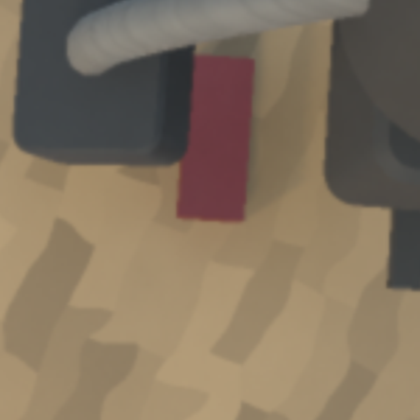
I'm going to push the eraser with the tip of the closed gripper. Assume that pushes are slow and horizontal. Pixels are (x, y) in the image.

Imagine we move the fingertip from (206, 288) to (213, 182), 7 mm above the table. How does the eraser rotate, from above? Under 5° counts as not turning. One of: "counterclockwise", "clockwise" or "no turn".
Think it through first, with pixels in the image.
In the image, it goes mostly up.
The center of mass is at (215, 139).
The push's line passes through the center of mass.
Pushing up, through the center of mass, slides it with almost no turn.
Answer: no turn
